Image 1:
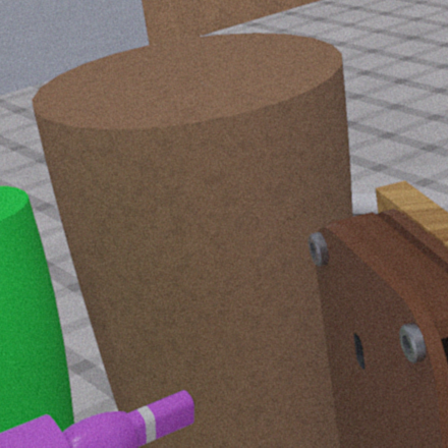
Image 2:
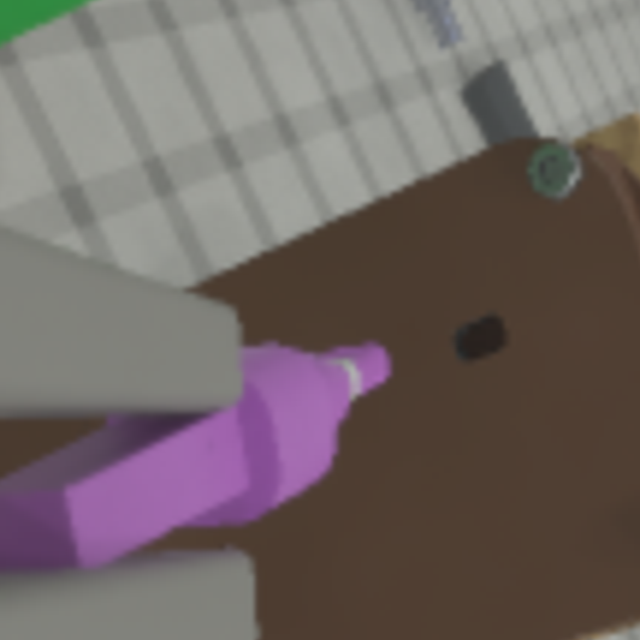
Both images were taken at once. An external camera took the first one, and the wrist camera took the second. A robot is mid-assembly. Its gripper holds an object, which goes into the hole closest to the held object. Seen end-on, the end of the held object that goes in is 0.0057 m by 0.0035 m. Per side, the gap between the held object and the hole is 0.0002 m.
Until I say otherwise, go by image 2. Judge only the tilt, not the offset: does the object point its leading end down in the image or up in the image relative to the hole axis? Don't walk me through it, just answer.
up
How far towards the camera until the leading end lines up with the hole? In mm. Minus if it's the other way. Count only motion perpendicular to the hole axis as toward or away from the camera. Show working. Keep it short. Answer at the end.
Image 2: leading end at [360, 364], hole at [479, 338]
Image 1: leading end at [188, 406], hole at [359, 351]
Let g be the gap along the axis, d the offset away from image 2's camera, and s the offset downward in image 2
s ≈ 3.2 mm
In image 2 it looks 10.5 mm out along the axis: 0.42 g + 0.91 d - 0.02 s = 10.5
In image 1 it looks 28.3 mm out along the axis: 0.96 g + 0.22 d - 0.17 s = 28.3
Solving: g = 30.6 mm, d = -2.5 mm
Answer: -2.5
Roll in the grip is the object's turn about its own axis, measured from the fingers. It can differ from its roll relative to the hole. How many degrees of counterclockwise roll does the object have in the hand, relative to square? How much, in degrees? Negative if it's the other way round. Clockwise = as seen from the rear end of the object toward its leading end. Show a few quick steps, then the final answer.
Across its leading end, its midline runs from [357, 345] to [363, 383]
Square in the fingers, that would run from [357, 345] to [363, 383]
So it's rolled about 0°
Answer: 0
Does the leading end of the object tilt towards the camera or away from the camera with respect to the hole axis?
away
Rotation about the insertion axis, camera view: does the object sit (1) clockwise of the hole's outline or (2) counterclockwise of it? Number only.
1
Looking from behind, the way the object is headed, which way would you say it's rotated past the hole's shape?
Clockwise.
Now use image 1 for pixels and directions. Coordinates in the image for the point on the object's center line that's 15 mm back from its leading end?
[103, 442]
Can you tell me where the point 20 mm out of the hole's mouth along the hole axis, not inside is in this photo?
[246, 383]
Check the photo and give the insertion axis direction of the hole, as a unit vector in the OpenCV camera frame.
[0.93, -0.23, 0.28]
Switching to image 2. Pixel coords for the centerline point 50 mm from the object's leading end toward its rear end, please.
[58, 517]
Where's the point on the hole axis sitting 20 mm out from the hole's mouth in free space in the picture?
[392, 331]
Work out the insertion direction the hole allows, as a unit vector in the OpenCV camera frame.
[0.42, 0.00, 0.91]
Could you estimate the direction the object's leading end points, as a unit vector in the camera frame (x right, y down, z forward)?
[0.34, -0.22, 0.92]
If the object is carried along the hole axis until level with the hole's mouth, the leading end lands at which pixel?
[499, 370]
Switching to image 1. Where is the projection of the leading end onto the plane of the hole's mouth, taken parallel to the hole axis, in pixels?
[367, 355]
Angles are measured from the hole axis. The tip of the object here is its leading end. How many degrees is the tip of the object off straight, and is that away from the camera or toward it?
12°, away from the camera
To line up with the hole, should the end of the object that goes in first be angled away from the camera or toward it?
toward
